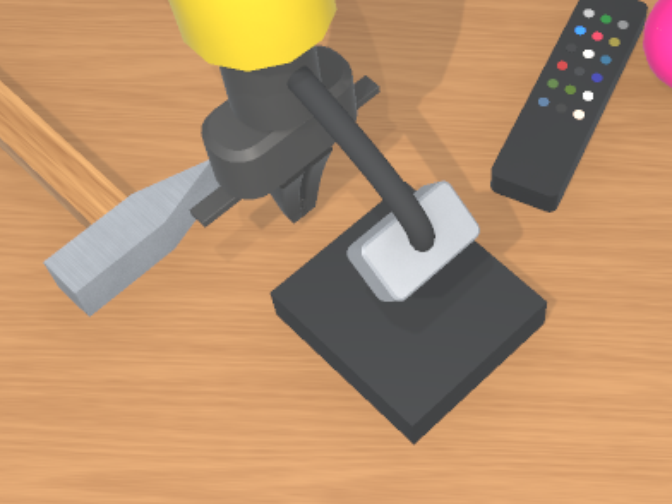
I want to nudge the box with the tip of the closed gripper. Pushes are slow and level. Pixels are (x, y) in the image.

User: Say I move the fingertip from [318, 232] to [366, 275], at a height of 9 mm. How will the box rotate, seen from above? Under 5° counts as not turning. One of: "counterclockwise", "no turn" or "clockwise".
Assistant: no turn
